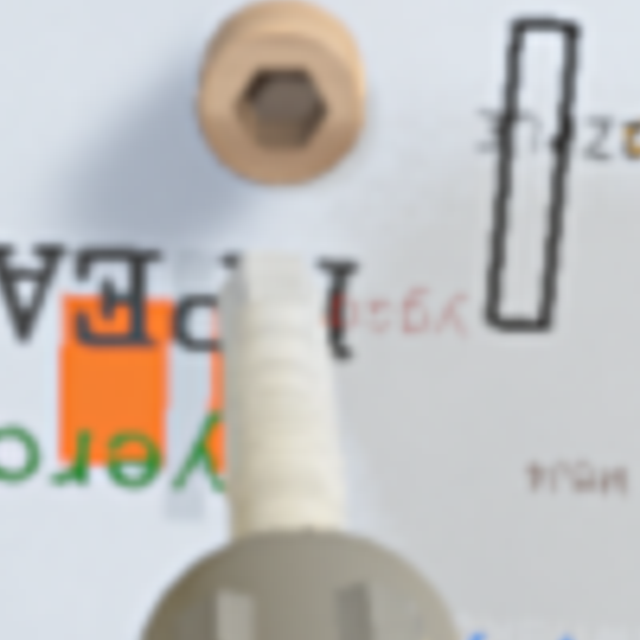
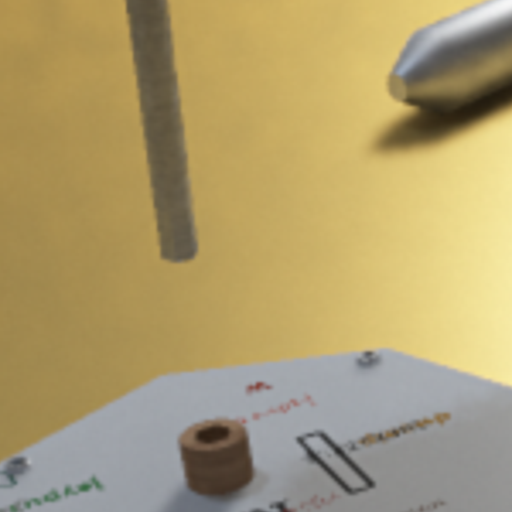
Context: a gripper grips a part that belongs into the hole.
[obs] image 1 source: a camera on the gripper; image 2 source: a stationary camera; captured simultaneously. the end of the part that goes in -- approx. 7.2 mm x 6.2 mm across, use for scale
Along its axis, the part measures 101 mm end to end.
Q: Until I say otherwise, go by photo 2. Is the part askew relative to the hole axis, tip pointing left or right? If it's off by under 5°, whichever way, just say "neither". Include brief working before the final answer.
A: Tip at [180, 256]
30 mm back along its center line: [158, 92]
If it were straight, that would be at [150, 92]
The difference has a component of 8.5 px right
At about 5.73 px/mm, that's 8.5 / 5.73 = 1.5 mm
Its back end leans asin(1.5 / 30) = 3° that way, so its tip points left
Answer: neither
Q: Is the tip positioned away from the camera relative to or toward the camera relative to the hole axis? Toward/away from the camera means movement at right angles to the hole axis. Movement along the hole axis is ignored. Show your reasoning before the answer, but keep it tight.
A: Photo 2: tip at [180, 256], hole at [212, 434]
Photo 1: tip at [269, 289], hole at [280, 108]
Let g be the gap along the axis, d the offset away from photo 2's camera, and s the offset to the right in photo 2
s ≈ 0.1 mm
In photo 2 it looks 32.4 mm out along the axis: 0.9 g + 0.44 d = 32.4
In photo 1 it looks 12.6 mm out along the axis: 0.29 g - 0.91 d + 0.29 s = 12.6
Solving: g = 37.0 mm, d = -2.0 mm
Answer: toward
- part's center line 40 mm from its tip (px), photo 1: [289, 552]
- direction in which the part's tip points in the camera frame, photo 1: [-0.03, -0.55, 0.83]
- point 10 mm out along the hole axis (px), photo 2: [203, 387]
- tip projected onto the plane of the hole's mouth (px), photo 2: [213, 438]
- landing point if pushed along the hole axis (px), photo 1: [274, 130]
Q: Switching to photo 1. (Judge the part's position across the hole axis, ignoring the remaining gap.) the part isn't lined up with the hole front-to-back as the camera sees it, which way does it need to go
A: forward, toward the camera
